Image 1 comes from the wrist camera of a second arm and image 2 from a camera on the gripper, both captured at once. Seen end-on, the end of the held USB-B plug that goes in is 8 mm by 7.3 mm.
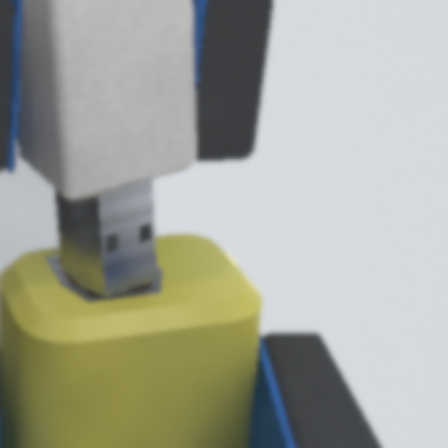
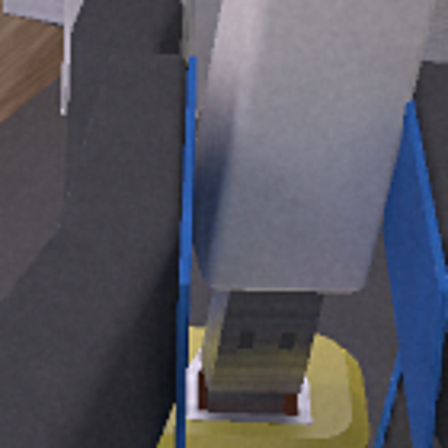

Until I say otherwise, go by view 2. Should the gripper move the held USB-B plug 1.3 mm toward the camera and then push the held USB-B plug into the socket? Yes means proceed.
No. Tilt the held USB-B plug's tail end 5.5° left, pivoting on its tip. Roll it 9.6° clockwise, as seen from its tail end. Then make that move, and guide it straight in.

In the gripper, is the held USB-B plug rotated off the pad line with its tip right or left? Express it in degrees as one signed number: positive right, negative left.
-7.8
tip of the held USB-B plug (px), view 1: (114, 273)
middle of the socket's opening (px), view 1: (109, 273)
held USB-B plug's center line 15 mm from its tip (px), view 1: (104, 133)
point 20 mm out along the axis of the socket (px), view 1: (116, 83)
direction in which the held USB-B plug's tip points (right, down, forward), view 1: [0.08, 0.88, 0.47]
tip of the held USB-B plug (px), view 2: (246, 366)
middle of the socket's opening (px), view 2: (246, 383)
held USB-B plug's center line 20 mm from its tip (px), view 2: (289, 169)
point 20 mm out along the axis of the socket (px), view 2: (266, 183)
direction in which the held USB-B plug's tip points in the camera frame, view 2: [-0.18, 0.89, 0.42]
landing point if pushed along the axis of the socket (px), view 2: (245, 373)
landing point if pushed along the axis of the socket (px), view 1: (113, 280)
